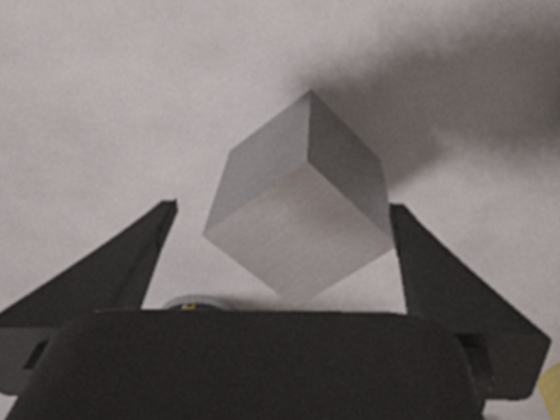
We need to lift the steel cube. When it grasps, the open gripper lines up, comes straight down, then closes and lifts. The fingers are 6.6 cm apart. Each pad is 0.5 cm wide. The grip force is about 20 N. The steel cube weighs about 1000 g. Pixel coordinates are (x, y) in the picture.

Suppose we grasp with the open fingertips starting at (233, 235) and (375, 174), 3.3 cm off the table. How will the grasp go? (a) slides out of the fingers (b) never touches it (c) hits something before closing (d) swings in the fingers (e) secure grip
e
